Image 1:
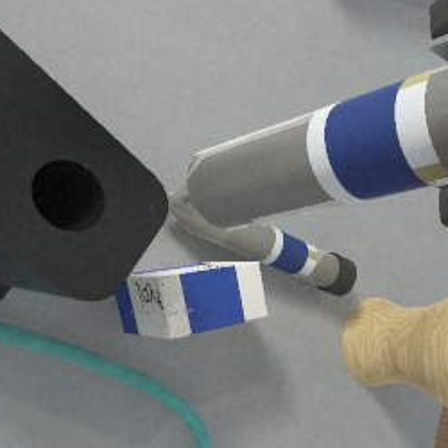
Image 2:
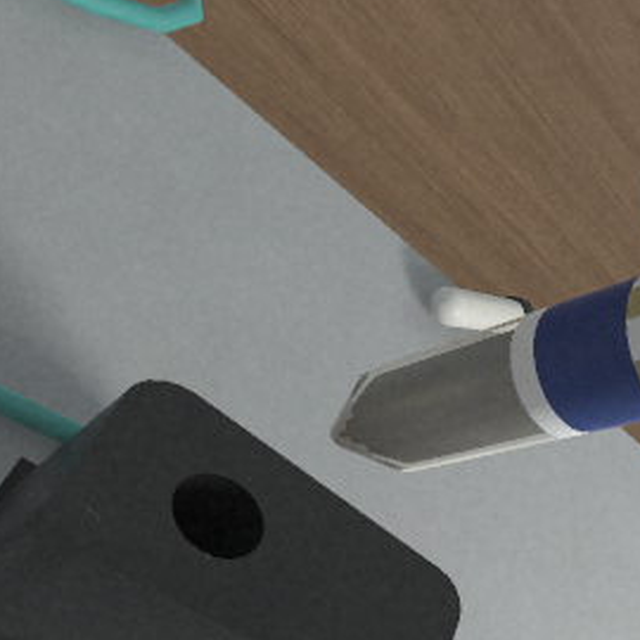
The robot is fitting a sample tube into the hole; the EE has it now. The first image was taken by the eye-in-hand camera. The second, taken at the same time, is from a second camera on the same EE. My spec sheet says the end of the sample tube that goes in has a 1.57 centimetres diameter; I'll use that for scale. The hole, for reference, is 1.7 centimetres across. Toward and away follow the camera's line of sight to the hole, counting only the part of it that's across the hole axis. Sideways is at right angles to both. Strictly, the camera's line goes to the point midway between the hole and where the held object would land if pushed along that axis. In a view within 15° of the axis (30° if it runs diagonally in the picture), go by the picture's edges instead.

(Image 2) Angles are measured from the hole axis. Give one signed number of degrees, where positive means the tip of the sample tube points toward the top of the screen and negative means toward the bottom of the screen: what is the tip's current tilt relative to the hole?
9

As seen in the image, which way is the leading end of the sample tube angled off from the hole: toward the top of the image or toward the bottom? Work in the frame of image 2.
top

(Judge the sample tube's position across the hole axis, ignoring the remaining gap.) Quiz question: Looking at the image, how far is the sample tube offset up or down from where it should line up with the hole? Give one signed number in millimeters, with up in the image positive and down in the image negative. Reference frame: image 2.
+1.4 mm

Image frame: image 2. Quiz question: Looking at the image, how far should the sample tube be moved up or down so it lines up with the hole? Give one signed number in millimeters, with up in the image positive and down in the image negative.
-1.4 mm

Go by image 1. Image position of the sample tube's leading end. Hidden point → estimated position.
[179, 202]

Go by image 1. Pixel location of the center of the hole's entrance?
[69, 196]

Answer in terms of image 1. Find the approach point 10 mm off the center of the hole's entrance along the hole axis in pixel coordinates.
[91, 196]

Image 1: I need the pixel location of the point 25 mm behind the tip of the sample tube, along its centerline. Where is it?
[259, 179]

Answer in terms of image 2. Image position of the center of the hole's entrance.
[220, 516]

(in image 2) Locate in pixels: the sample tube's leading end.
[341, 435]

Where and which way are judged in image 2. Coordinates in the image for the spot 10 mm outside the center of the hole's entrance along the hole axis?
[247, 500]

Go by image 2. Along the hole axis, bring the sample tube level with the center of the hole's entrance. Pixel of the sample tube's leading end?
[210, 512]

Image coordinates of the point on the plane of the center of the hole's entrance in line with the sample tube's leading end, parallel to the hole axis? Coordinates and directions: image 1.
[76, 200]
